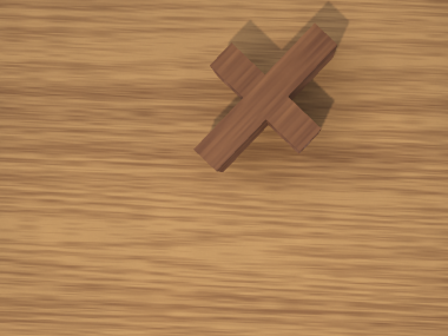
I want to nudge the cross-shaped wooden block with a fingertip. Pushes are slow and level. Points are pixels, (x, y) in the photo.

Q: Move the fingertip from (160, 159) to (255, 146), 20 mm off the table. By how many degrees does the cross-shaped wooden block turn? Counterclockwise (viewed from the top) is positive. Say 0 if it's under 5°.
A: 24
